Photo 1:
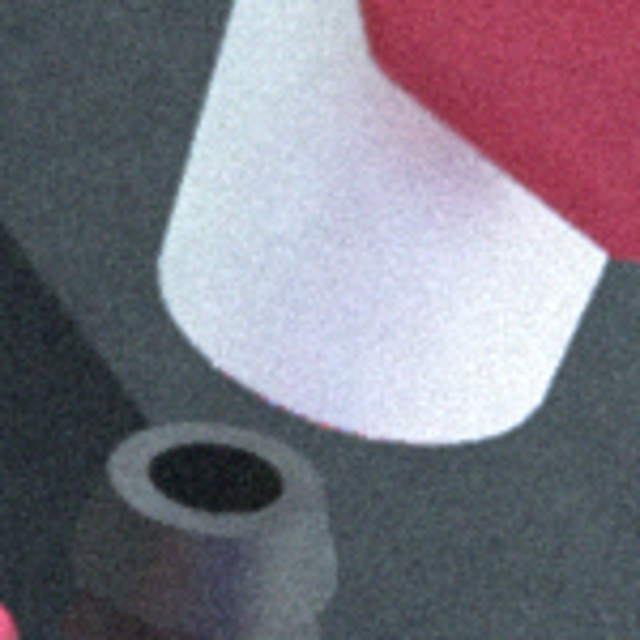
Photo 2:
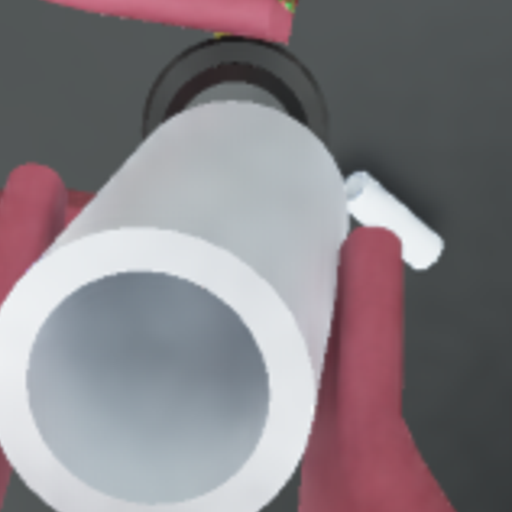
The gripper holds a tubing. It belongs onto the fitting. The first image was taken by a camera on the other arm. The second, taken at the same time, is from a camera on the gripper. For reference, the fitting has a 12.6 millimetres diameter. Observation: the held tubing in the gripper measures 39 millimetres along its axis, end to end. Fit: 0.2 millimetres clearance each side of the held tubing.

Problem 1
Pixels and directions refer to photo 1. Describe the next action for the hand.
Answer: Tilt the tubing's rear end 9 deg to the left and 5 deg away from the viewer, pivoting on its leading end. Shift the tubing 5 mm to the left and 1 mm toward the viewer. Then slide it straight on.

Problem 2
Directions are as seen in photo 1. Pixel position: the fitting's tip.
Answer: (216, 477)

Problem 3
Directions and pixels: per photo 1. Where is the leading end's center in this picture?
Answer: (352, 321)

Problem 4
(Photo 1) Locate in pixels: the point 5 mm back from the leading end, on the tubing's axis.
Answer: (390, 222)

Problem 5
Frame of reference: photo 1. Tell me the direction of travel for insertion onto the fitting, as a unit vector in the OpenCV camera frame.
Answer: [-0.11, 0.80, 0.59]

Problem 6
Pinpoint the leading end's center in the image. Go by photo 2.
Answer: (233, 213)

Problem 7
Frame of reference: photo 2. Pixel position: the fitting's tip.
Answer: (234, 142)

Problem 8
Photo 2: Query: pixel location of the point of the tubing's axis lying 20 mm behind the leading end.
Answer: (197, 287)

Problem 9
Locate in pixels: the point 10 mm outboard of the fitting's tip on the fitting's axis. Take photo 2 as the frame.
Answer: (234, 151)

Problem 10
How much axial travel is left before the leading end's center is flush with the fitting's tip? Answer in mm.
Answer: 8 mm

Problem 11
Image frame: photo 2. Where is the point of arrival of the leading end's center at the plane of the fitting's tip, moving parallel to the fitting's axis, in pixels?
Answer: (234, 202)

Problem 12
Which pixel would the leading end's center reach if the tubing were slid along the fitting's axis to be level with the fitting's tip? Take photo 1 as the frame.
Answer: (322, 484)
